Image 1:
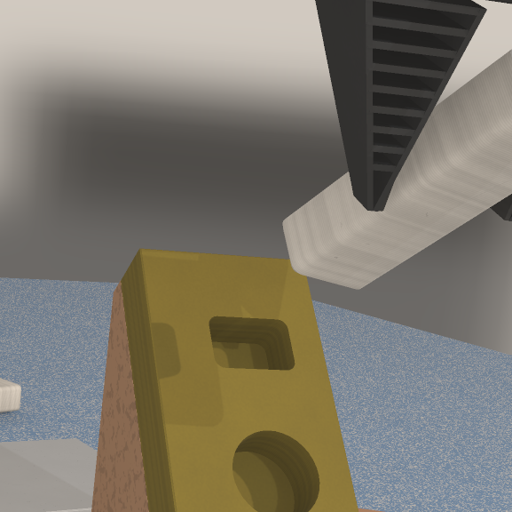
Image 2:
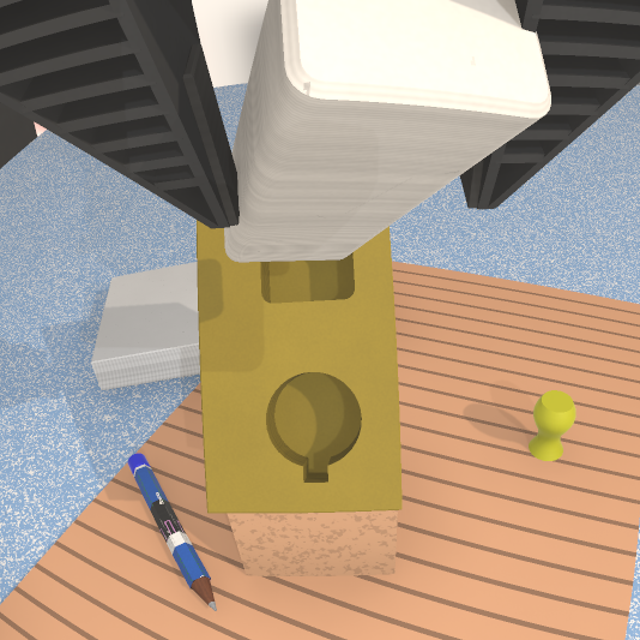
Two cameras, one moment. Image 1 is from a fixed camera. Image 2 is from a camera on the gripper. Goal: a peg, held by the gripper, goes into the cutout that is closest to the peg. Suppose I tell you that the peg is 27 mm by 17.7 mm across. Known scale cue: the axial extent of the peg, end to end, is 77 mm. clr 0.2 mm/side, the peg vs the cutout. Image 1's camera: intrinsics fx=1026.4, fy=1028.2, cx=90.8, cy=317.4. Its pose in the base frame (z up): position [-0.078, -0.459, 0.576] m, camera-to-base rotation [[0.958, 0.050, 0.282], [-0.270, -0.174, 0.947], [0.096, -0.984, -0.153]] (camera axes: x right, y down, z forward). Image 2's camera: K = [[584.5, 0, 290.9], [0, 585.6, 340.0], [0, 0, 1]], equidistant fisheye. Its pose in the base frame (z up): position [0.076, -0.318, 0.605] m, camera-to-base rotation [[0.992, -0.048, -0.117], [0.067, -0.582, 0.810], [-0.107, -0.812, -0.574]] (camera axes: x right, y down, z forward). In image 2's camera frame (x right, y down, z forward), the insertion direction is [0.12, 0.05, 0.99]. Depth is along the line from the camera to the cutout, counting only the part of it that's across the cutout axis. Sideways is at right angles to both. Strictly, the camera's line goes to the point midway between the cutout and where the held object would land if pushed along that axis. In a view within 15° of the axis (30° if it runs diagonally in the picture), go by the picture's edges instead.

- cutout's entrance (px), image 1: (252, 343)
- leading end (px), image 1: (319, 256)
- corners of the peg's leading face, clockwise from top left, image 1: (281, 223), (345, 242), (357, 288), (292, 271)
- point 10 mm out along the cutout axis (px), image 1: (265, 328)
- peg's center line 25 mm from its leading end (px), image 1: (387, 210)
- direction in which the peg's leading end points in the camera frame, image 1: [-0.54, 0.44, 0.72]
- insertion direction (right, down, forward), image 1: [-0.27, 0.48, 0.84]
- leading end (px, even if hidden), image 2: (286, 221)
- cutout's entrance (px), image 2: (306, 270)
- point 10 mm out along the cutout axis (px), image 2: (303, 264)
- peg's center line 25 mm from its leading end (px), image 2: (311, 185)
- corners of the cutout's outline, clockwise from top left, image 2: (259, 243), (352, 237), (355, 298), (261, 304)
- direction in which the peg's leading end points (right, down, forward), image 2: [-0.18, 0.06, 0.98]
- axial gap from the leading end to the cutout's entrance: 0.0475 m
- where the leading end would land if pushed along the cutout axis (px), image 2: (307, 261)
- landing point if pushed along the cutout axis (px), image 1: (251, 335)
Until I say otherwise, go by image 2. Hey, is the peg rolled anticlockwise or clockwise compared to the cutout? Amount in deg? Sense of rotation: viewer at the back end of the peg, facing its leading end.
1 degree anticlockwise
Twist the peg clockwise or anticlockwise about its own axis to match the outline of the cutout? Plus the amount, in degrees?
1 degree clockwise
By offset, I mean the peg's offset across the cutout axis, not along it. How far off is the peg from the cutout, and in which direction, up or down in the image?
2.7 mm up
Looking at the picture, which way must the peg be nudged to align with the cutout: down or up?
Down
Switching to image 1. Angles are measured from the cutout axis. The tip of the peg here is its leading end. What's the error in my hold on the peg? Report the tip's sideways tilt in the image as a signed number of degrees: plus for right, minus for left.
-12°
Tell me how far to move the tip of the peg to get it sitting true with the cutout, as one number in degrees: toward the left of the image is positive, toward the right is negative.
-12°
